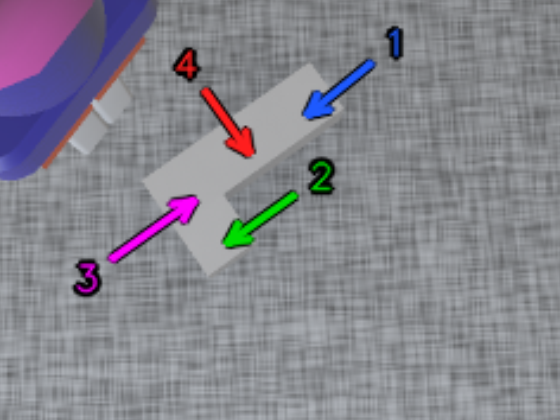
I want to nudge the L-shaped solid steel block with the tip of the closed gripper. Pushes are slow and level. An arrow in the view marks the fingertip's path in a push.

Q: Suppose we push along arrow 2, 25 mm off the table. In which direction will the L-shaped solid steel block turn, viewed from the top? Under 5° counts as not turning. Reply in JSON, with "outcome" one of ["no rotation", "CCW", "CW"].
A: {"outcome": "CW"}
